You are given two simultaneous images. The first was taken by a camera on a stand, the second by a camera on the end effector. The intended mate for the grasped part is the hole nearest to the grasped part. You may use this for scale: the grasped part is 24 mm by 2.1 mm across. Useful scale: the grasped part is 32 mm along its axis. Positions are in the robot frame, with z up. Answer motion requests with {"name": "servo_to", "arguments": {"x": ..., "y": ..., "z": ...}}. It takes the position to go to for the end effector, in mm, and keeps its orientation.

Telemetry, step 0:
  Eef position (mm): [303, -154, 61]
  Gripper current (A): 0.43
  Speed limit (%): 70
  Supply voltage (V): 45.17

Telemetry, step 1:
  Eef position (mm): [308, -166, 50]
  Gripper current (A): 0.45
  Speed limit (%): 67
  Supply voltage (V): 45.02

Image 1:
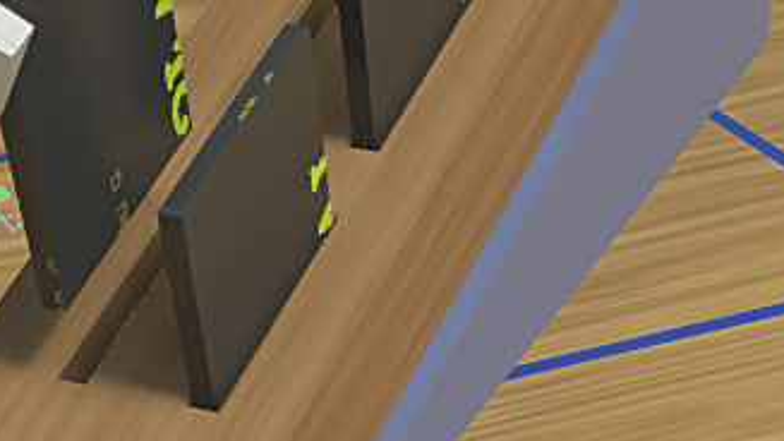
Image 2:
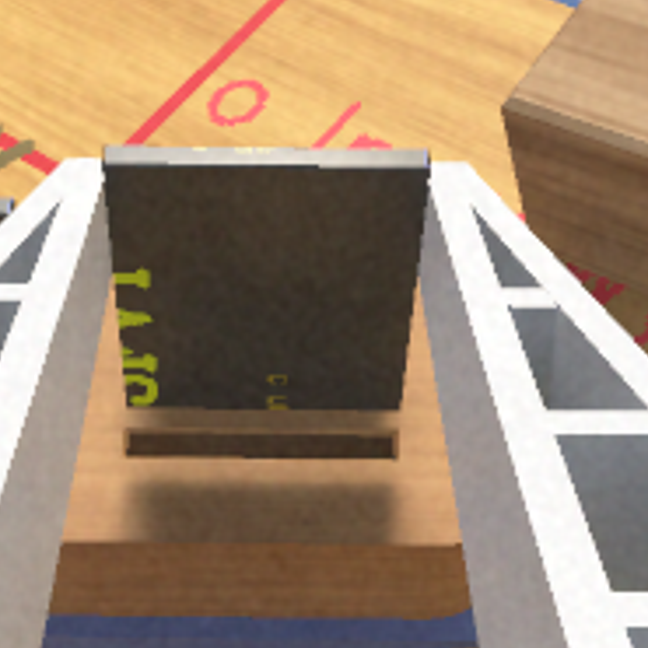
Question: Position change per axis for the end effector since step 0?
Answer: [5, -12, -11]
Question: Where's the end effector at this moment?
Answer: [308, -166, 50]
